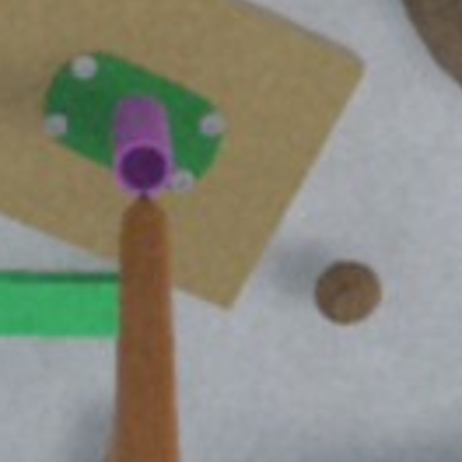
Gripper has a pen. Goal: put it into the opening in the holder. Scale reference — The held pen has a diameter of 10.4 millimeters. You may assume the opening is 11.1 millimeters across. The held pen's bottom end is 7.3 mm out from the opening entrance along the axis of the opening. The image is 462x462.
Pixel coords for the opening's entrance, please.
(143, 168)
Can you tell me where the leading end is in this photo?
(144, 191)
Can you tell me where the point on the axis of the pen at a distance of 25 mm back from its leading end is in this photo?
(144, 237)
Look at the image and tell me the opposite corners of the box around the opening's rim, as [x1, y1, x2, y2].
[119, 145, 166, 190]
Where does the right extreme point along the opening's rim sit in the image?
(166, 166)
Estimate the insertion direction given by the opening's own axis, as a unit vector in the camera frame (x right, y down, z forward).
[0.00, -0.40, 0.92]
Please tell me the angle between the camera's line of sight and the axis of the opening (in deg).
21
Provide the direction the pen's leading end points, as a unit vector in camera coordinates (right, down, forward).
[0.03, -0.40, 0.92]
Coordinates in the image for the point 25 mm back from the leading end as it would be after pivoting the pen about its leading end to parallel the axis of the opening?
(147, 236)
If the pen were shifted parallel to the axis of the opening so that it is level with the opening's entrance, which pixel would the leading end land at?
(143, 179)
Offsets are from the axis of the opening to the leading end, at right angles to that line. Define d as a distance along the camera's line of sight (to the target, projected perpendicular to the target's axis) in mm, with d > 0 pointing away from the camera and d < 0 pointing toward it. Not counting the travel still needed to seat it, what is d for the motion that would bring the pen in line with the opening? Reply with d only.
-2.9
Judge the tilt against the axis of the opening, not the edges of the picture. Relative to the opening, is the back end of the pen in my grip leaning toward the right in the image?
No
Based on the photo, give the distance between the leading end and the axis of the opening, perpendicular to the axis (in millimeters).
2.9
